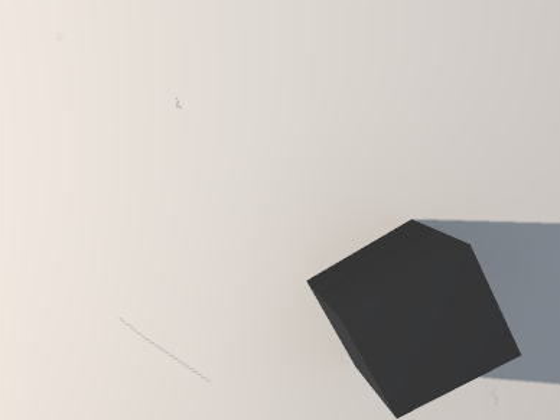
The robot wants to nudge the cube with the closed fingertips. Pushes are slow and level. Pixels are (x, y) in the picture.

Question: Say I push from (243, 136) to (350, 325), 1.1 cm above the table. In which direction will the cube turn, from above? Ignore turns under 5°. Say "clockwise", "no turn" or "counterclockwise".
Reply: counterclockwise
